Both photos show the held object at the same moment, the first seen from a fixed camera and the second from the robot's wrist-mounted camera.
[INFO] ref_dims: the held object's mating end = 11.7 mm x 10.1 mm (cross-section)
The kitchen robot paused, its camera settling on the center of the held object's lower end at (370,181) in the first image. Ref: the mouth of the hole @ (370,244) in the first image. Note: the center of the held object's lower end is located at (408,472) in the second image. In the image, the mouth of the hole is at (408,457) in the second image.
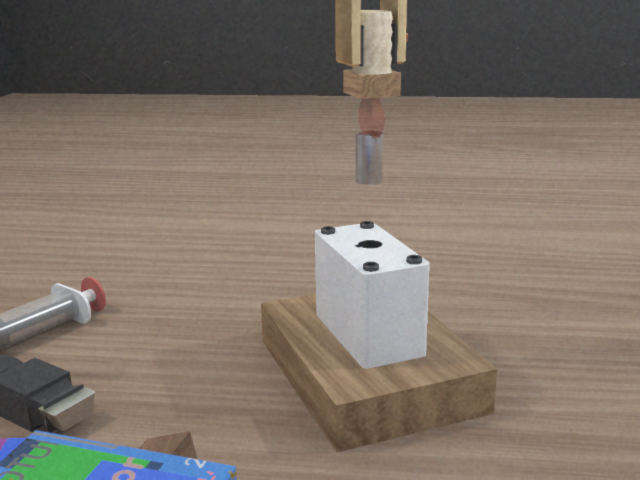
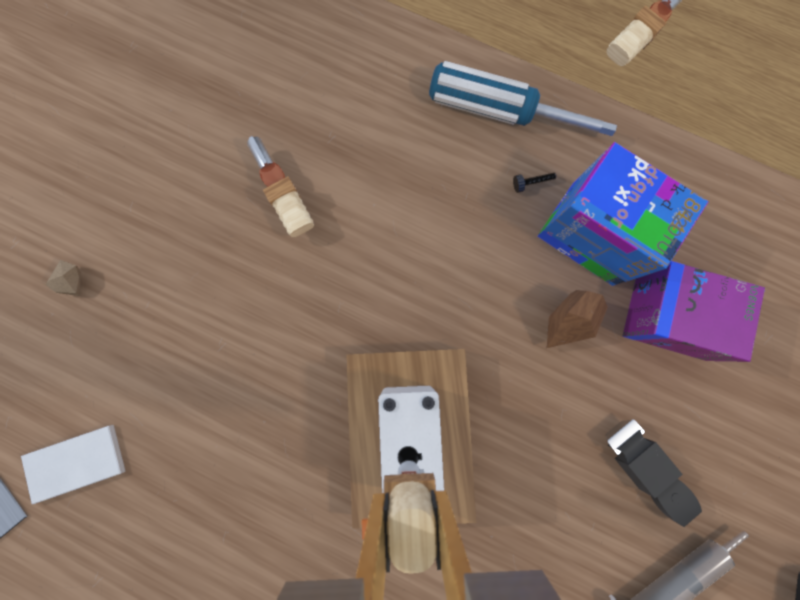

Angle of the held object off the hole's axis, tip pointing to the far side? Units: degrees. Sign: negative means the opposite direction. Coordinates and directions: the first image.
0
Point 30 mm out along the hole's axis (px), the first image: (370,179)
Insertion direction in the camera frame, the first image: [0.01, 0.94, 0.35]
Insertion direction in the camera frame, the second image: [0.01, 0.12, 0.99]
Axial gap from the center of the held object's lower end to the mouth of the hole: 29.1 mm
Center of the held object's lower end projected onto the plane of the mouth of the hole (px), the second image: (408,457)
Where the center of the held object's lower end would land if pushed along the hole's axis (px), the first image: (370,244)

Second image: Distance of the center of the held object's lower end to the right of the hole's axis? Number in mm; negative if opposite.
0.0
